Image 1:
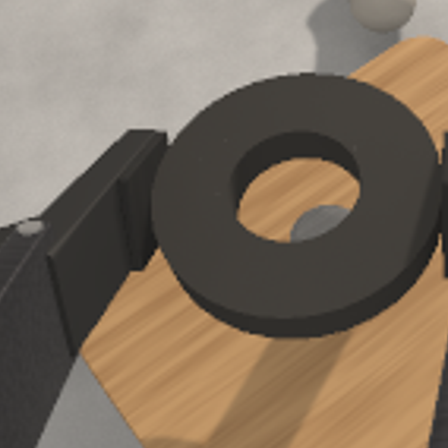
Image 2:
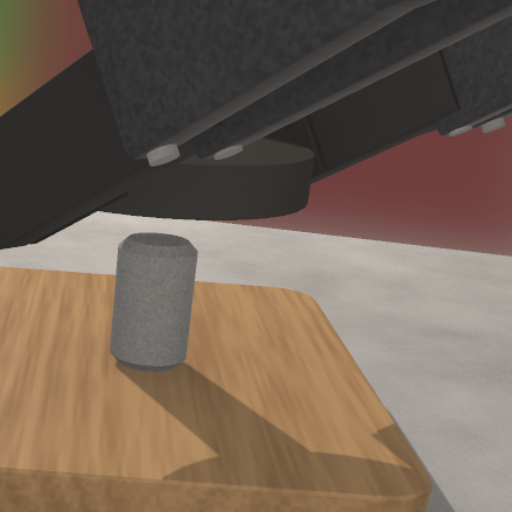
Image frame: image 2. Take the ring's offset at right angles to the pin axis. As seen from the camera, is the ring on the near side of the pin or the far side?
near

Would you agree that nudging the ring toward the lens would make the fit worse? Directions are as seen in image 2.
Yes

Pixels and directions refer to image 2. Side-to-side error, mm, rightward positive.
-1 mm

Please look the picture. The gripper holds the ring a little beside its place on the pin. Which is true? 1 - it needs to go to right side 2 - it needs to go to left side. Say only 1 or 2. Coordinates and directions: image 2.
1
